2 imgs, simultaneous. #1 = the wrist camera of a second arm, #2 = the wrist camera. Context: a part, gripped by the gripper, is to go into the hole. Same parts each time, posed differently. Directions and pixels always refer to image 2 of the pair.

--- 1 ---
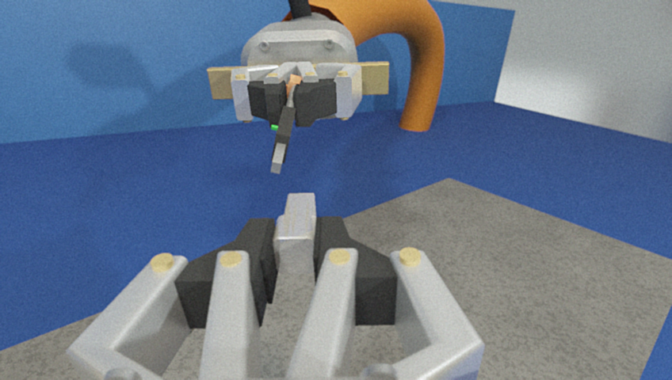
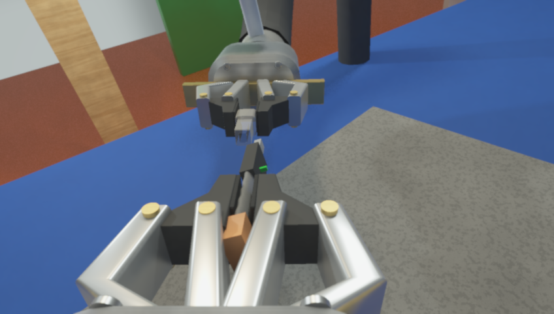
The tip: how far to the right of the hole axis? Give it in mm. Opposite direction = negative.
8.2

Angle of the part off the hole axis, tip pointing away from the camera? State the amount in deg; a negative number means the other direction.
5
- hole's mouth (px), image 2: [242, 138]

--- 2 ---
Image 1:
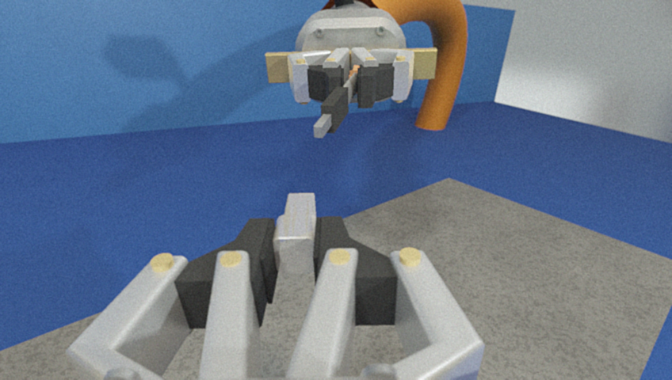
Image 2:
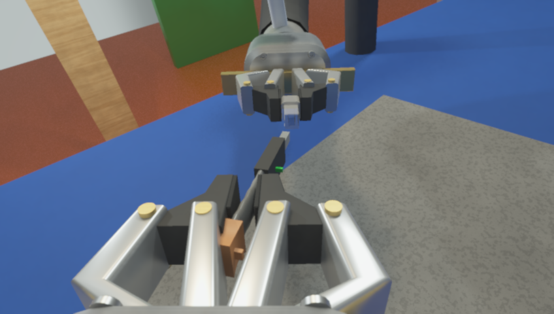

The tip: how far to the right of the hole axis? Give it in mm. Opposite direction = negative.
-3.2

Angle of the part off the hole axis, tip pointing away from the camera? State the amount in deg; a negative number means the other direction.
2
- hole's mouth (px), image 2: [291, 121]

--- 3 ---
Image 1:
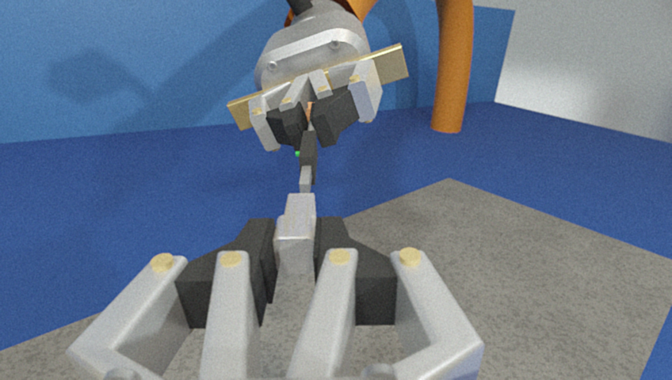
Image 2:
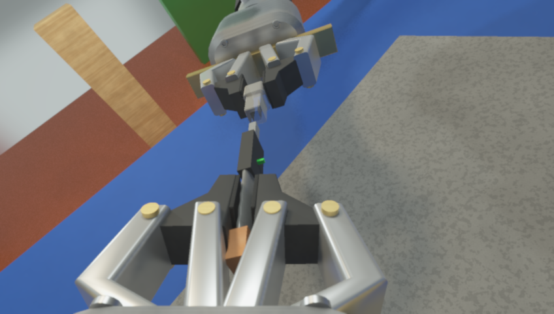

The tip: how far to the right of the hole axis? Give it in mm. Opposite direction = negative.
-0.1

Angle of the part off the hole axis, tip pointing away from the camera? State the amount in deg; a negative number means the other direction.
0
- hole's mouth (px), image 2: [255, 116]

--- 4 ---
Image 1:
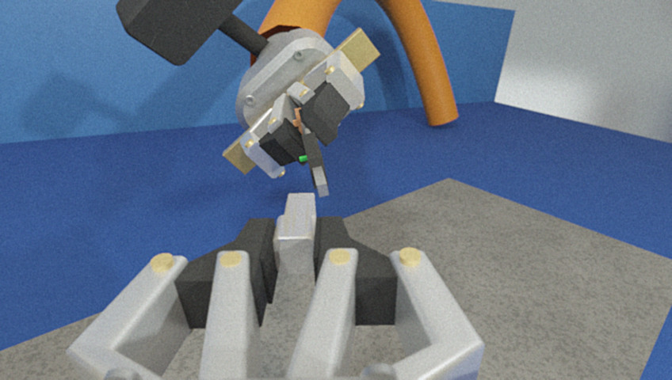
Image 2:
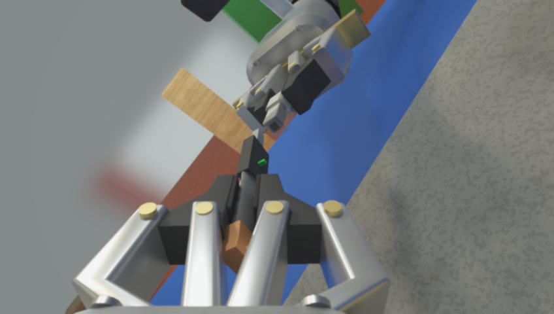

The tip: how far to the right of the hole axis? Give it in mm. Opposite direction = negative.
-5.9

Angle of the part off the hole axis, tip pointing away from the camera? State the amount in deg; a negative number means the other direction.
7
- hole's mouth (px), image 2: [275, 127]

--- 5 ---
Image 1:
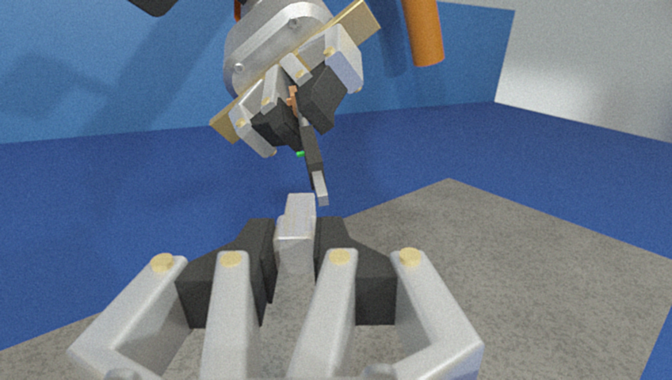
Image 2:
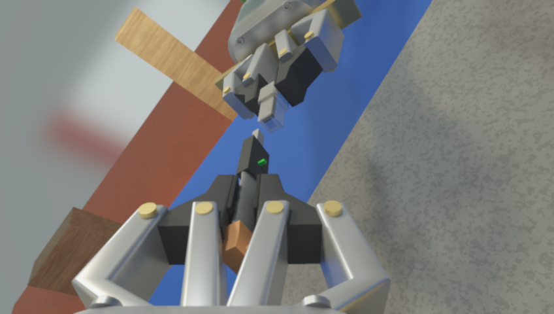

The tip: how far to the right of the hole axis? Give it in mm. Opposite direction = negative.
-4.6

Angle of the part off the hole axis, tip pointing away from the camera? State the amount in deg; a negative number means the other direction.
14
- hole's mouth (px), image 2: [270, 124]
